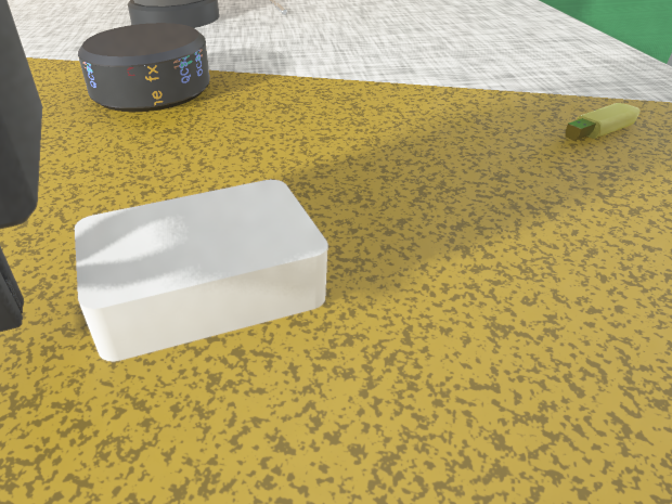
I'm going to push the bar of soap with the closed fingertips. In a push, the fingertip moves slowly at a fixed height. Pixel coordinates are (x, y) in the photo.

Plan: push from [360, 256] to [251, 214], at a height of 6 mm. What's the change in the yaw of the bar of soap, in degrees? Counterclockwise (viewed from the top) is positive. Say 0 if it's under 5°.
24
